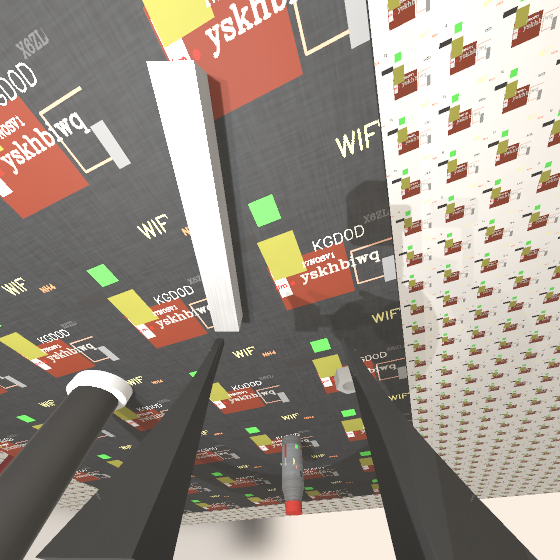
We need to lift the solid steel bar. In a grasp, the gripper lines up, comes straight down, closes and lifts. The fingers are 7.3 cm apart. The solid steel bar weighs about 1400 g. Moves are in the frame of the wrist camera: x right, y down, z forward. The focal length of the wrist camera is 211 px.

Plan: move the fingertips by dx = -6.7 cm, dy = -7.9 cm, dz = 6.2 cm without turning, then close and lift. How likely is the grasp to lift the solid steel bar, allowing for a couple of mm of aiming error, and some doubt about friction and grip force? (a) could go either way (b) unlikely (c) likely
a
